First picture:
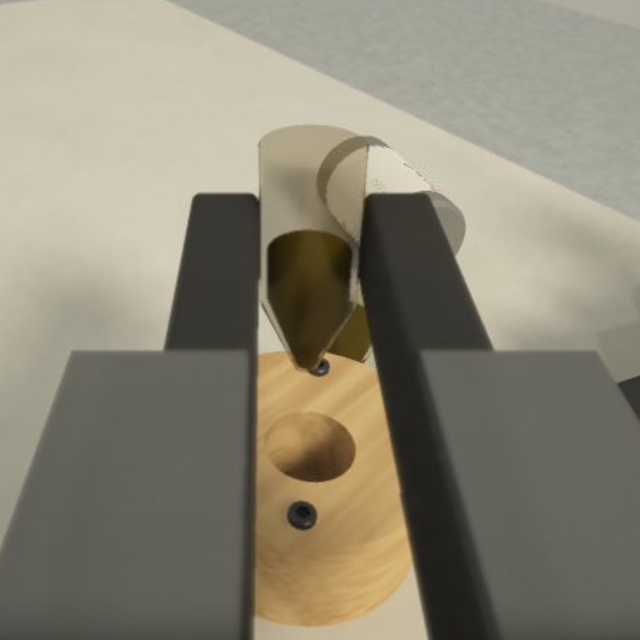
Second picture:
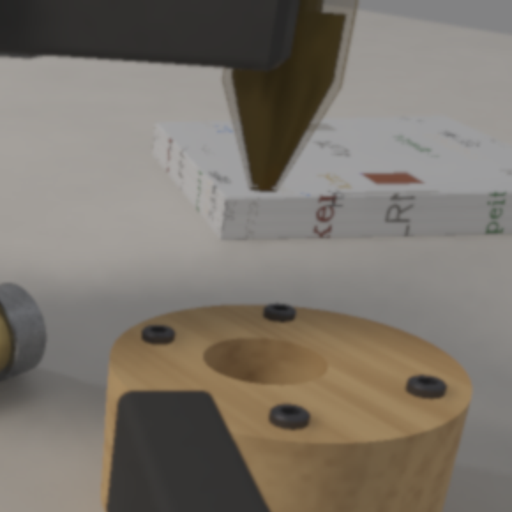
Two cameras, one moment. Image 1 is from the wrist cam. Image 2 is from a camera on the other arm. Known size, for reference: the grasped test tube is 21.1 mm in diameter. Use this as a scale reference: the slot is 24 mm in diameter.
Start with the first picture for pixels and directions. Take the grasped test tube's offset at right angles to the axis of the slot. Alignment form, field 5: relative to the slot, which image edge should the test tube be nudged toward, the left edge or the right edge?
Right edge
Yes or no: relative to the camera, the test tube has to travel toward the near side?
No
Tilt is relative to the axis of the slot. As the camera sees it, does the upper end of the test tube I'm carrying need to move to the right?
Yes
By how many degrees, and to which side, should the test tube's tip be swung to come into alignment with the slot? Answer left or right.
4 degrees, left
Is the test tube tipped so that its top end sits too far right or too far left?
left
